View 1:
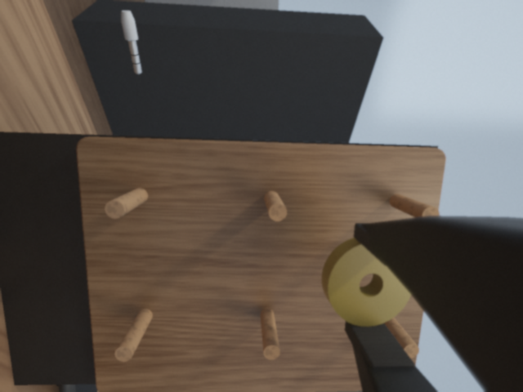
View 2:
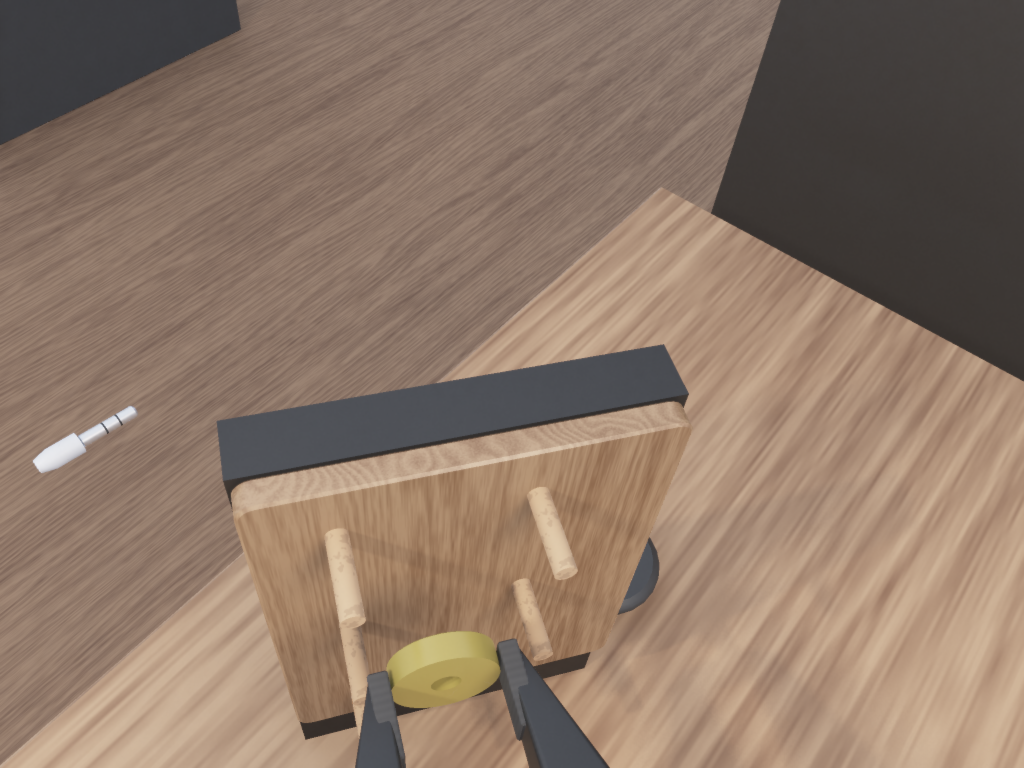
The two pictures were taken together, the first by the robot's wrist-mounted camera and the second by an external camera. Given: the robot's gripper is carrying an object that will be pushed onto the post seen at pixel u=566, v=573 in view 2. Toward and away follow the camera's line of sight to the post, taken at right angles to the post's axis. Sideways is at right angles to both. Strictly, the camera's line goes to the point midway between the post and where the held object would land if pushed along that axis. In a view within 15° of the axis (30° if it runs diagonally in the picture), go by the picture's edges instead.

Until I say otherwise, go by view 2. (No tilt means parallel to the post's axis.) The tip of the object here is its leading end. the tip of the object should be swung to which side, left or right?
left
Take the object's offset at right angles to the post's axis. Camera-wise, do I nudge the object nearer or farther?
nearer
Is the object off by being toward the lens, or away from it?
Away from the lens, 18.0 mm.
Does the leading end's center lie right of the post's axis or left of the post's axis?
left
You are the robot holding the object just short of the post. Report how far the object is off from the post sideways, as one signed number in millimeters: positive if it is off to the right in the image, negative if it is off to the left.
-37.3 mm
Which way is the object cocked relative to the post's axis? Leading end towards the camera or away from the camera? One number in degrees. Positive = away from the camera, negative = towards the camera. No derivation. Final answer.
3.0
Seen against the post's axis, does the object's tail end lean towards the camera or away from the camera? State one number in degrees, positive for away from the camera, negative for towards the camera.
-3.0
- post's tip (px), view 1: (411, 351)
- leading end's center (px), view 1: (361, 275)
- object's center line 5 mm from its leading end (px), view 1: (368, 282)
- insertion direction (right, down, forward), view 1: [-0.06, -0.19, 0.98]
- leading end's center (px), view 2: (440, 657)
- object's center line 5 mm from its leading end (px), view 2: (444, 674)
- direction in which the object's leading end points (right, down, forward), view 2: [-0.24, -0.74, 0.63]
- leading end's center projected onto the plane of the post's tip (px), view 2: (437, 642)
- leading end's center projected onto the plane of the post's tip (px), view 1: (357, 270)
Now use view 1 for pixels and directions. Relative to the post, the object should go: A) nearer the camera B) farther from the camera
B
